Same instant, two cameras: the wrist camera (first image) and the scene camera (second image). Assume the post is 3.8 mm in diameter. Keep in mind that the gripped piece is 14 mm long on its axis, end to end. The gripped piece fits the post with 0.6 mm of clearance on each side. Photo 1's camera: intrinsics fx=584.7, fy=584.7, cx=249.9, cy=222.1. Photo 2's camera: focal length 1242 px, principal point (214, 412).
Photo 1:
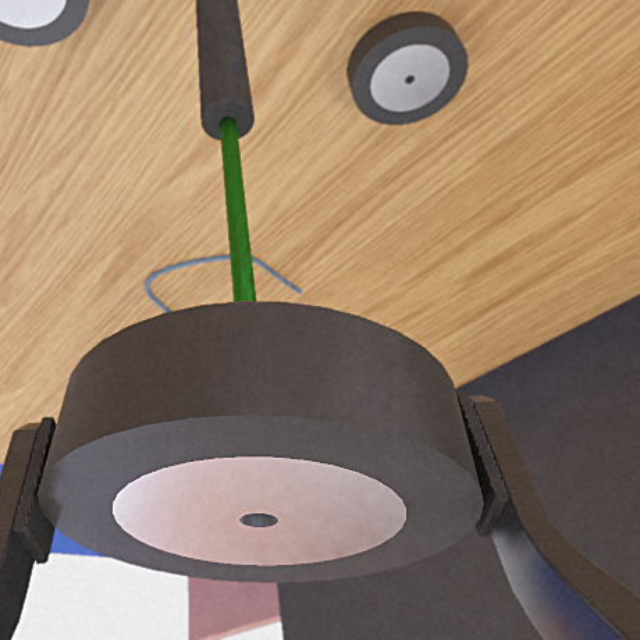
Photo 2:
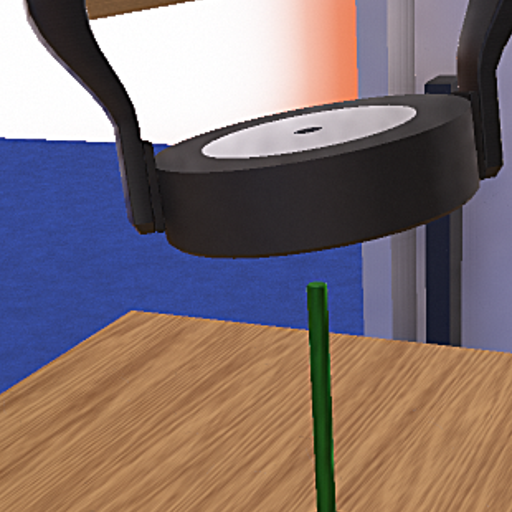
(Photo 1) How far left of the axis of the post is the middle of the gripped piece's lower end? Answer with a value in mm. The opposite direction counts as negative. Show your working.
Leading end at (259, 415), post at (247, 322)
Gap along the axis ≈ 14.1 mm
Pushed straight on, it lands at (251, 331)
Its miss has a component of 3.5 px right
Scale that way ≈ 6.27 px/mm
Offset = 3.5 / 6.27 = 0.6 mm
=> -0.6

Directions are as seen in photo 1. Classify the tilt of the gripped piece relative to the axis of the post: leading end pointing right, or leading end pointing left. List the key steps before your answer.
Leading end at (259, 415)
10 mm back along its center line: (259, 485)
If it were straight, that would be at (266, 487)
The difference has a component of 7.6 px left
At about 7.49 px/mm, that's 7.6 / 7.49 = 1.0 mm
Its tail end leans asin(1.0 / 10) = 6° that way, so its leading end points right
=> right

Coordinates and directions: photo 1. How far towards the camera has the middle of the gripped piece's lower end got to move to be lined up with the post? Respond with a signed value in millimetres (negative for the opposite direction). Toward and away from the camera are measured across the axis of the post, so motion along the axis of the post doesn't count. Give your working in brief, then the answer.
Photo 1: leading end at (259, 415), post at (247, 322)
Photo 2: leading end at (321, 211), post at (316, 284)
Let g be the gap along the axis, d the offset away from photo 1's camera, and s the offset to the right in photo 1
s ≈ 0.6 mm
In photo 1 it looks 13.5 mm out along the axis: 0.85 g + 0.53 d = 13.5
In photo 2 it looks 12.6 mm out along the axis: 0.95 g - 0.31 d + 0.09 s = 12.6
Solving: g = 14.1 mm, d = 2.8 mm
=> 2.8

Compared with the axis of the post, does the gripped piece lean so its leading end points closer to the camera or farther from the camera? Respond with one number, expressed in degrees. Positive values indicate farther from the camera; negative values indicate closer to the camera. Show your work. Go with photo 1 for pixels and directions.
If it were straight, the gripped piece would be seen about 67° from end-on
It's seen about 62° from end-on
Its tail end leans 67 - 62 = 5° closer to the camera, so its leading end points farther from the camera
=> 5

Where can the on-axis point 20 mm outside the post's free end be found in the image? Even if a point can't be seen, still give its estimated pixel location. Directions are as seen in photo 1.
(259, 449)

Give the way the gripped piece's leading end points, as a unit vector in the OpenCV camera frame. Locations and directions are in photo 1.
[0.02, -0.70, 0.72]

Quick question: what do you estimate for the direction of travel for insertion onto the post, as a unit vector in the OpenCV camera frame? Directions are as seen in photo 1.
[-0.09, -0.74, 0.66]

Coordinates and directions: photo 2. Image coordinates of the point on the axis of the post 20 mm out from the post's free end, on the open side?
(312, 175)

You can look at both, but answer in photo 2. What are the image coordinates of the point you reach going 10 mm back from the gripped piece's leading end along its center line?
(312, 155)

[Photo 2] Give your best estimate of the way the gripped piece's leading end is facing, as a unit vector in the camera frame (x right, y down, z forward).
[0.19, 0.92, 0.36]

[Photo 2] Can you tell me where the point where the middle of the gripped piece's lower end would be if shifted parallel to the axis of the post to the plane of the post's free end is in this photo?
(324, 288)
